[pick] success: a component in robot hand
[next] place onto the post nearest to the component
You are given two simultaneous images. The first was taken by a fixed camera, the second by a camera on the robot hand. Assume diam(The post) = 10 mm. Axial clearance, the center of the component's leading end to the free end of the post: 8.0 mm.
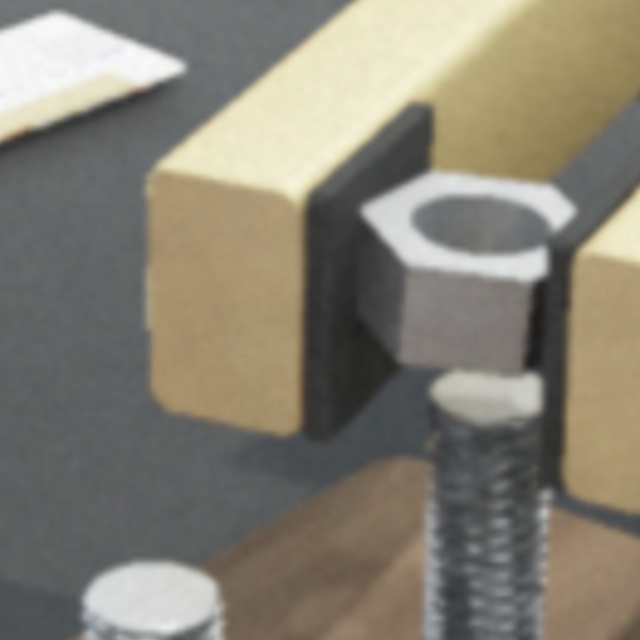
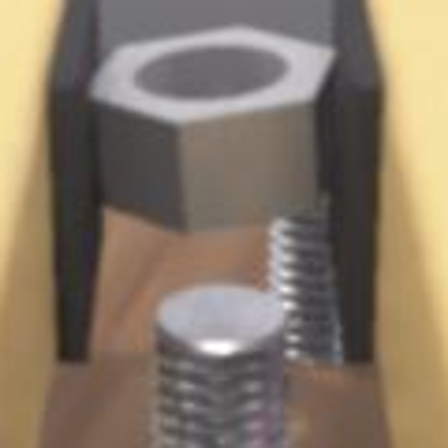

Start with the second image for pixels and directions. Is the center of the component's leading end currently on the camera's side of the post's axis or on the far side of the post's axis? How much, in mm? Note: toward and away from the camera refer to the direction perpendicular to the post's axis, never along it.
5 mm to the far side
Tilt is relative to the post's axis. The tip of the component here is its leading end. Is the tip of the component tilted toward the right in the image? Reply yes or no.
yes
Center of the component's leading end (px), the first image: [471, 325]
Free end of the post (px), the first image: [491, 392]
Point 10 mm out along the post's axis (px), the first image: [494, 276]
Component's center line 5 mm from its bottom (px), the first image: [477, 266]
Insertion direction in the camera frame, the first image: [-0.01, 0.82, 0.57]
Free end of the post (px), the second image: [221, 314]
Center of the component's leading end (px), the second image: [219, 183]
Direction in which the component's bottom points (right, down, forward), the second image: [0.07, 0.92, 0.39]
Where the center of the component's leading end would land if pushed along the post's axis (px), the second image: [219, 283]
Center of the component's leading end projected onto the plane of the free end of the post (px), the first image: [468, 419]
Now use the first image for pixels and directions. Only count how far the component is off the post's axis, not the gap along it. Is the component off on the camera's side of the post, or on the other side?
the camera's side
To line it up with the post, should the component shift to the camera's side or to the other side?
the other side
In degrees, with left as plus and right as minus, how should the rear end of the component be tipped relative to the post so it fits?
+4°
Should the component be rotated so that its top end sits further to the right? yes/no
no
